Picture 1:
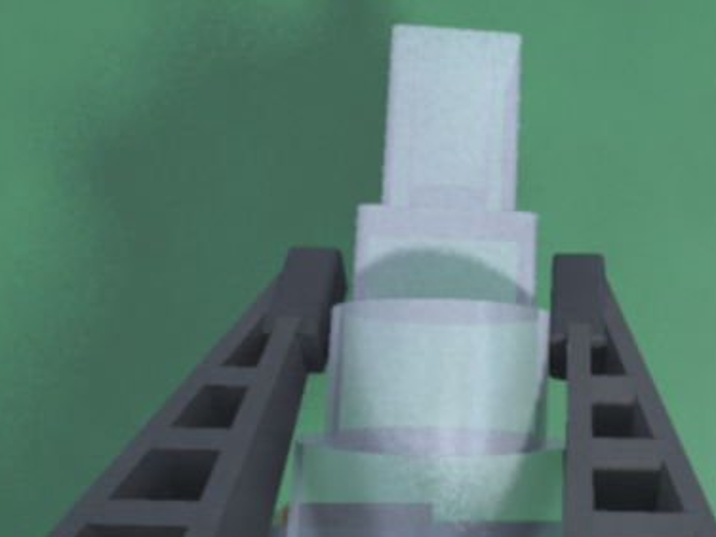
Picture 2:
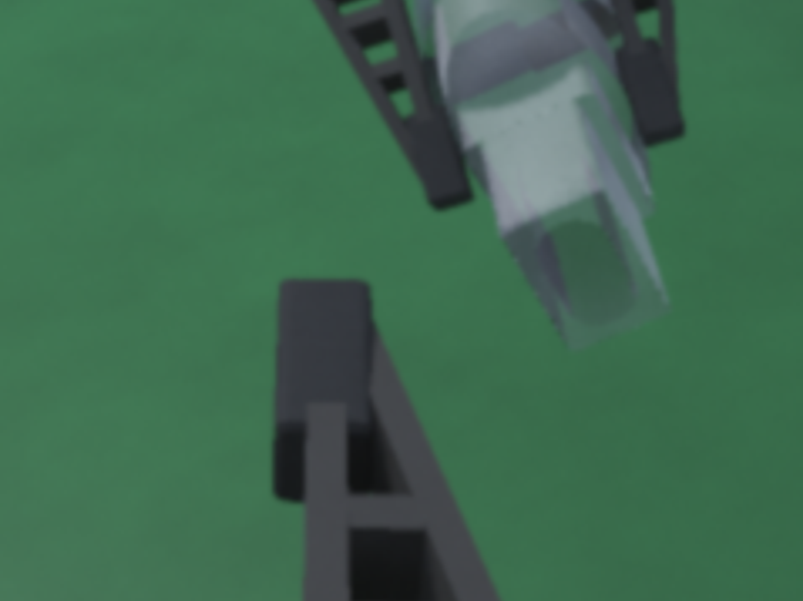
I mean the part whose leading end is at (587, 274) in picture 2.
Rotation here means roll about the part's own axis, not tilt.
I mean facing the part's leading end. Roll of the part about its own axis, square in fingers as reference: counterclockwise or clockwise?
Counterclockwise
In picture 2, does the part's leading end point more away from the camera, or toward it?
Toward
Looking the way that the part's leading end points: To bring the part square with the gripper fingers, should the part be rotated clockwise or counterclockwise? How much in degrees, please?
Counterclockwise, 9°
